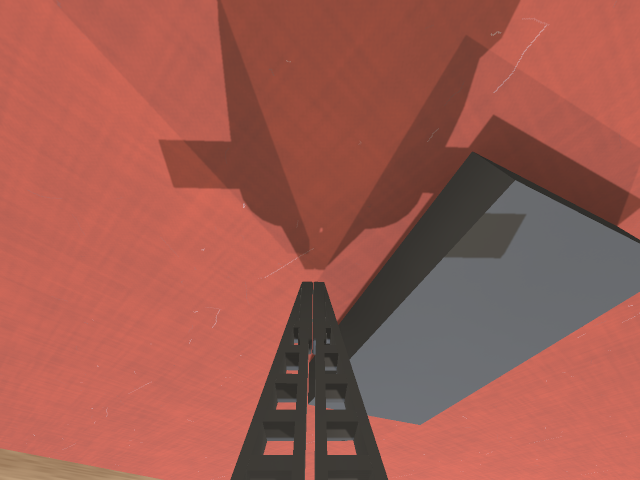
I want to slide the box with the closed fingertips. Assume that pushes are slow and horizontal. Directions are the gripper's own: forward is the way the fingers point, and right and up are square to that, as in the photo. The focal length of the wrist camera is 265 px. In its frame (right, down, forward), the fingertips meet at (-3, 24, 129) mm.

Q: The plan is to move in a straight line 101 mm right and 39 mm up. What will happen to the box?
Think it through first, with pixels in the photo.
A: The push goes from (313, 288) to (560, 224).
In the photo, it goes mostly right.
The center of mass is at (438, 329).
The push's line passes above the center of mass.
Pushing right, above the center of mass, turns it clockwise.
Answer: It slides, and turns clockwise by about 30° (seen from above).
